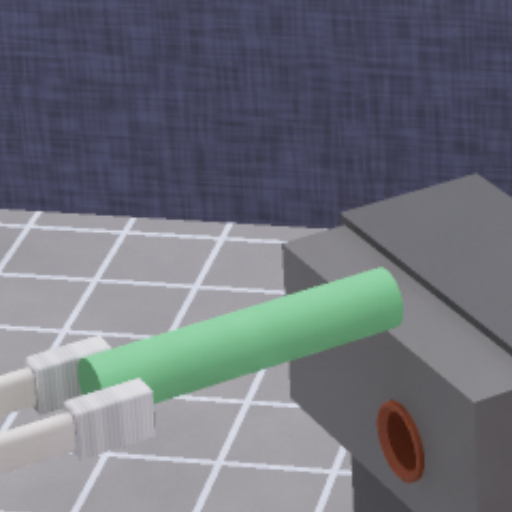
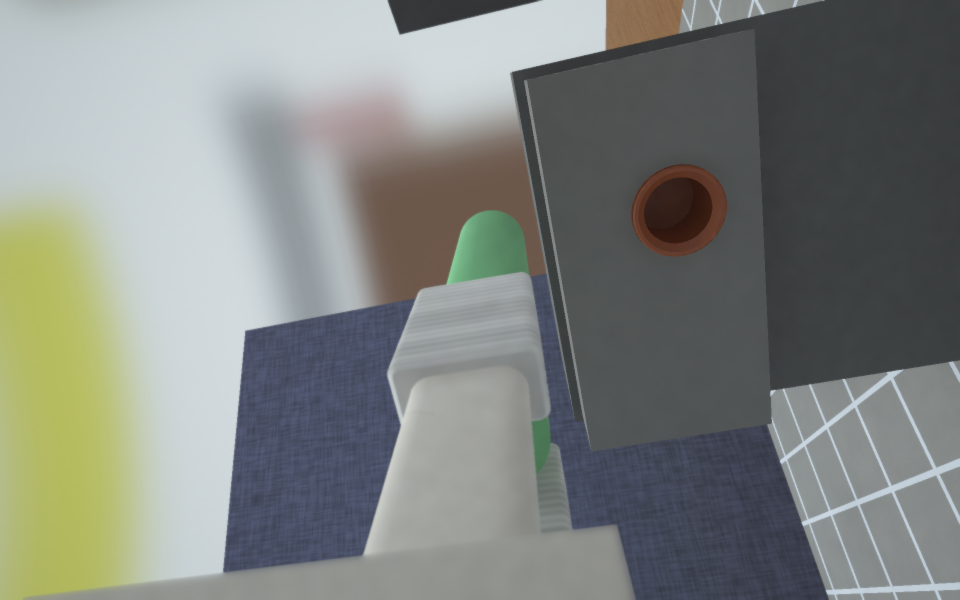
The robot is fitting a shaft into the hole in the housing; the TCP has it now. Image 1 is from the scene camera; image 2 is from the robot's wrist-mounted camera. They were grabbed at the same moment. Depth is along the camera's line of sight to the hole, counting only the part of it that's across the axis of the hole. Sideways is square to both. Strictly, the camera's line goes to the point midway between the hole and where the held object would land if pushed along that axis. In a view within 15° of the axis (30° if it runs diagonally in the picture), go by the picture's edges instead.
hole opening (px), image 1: [397, 443]
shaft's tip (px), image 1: [387, 297]
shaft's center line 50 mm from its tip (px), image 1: [206, 353]
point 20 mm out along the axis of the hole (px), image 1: [328, 466]
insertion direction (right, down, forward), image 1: [0.86, -0.24, 0.45]
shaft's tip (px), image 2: [491, 242]
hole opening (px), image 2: [680, 212]
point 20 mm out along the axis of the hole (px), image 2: [708, 234]
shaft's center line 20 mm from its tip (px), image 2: [490, 268]
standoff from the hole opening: 2.3 mm
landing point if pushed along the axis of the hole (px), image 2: [491, 240]
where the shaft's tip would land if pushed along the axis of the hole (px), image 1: [395, 295]
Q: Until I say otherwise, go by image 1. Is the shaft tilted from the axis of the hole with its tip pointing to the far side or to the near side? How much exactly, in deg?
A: 0.0°
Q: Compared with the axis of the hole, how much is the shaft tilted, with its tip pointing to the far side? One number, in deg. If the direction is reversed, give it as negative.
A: 0.0
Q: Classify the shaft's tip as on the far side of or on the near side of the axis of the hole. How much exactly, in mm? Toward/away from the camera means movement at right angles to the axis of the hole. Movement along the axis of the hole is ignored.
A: near side, 26.6 mm
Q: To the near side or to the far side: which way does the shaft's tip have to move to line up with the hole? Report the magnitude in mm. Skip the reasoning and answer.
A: far side, 26.6 mm
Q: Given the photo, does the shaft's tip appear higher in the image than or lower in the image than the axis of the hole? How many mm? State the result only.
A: higher, 35.4 mm
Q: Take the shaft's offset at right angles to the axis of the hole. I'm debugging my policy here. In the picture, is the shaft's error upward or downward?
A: Upward
